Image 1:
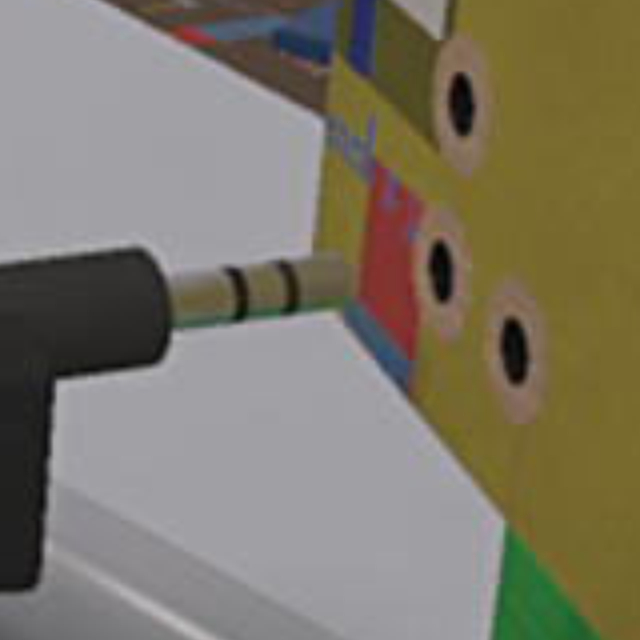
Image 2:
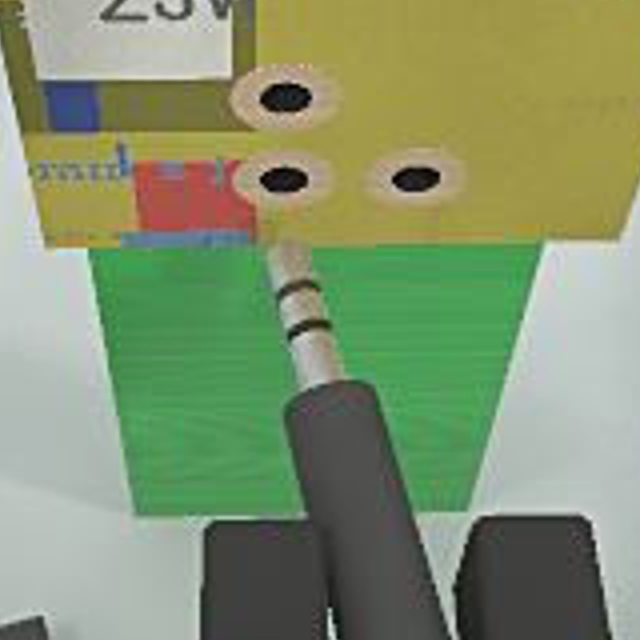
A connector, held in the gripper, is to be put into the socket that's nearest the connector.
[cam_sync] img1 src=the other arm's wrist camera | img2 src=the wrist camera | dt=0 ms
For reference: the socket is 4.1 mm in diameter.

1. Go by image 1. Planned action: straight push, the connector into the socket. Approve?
Not yet. Tilt the connector's rear end 4.2° up in the image and 11.2° away from the camera, pivoting on its tip. Then push it straight in.
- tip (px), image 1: [343, 279]
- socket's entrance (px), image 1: [441, 272]
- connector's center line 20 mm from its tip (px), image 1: [52, 318]
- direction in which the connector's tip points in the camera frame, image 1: [0.92, -0.08, 0.37]
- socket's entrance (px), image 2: [284, 180]
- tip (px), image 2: [285, 246]
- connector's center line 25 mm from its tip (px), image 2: [369, 551]
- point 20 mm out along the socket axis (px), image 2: [290, 405]
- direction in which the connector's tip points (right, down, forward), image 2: [-0.23, -0.71, 0.66]
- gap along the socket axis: 6.3 mm
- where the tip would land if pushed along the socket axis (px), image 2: [284, 181]
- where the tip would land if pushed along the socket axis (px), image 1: [441, 275]
